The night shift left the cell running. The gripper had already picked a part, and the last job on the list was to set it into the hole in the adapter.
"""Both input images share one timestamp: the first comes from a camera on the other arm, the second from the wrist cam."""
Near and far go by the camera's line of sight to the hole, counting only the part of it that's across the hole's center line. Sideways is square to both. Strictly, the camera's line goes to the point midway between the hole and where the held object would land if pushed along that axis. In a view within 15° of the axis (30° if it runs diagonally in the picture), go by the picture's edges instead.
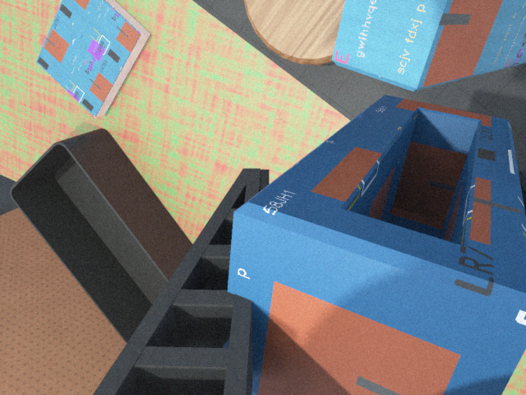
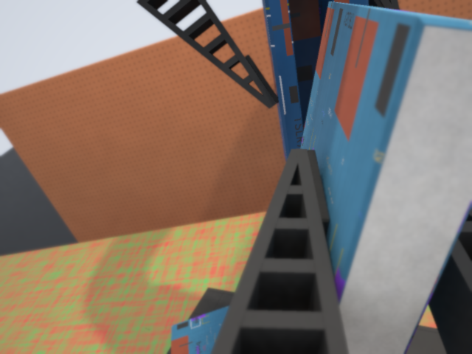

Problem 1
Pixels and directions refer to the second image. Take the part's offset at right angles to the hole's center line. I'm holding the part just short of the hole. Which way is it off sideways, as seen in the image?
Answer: Right.

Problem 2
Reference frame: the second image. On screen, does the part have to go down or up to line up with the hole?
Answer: Up

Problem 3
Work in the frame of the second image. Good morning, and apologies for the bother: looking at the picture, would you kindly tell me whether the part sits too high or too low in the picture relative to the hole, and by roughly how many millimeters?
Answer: Too low, by 11 mm

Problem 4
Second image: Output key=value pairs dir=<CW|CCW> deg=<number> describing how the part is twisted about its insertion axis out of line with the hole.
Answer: dir=CW deg=17

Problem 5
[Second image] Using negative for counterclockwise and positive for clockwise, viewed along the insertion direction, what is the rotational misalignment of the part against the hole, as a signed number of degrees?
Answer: +17°

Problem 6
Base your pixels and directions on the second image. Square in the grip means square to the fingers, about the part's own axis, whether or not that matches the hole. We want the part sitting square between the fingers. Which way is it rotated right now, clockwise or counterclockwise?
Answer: Right now it's rotated clockwise, by 6°.

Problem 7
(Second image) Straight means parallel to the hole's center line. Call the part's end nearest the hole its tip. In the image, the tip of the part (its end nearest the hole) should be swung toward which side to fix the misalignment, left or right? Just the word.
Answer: left
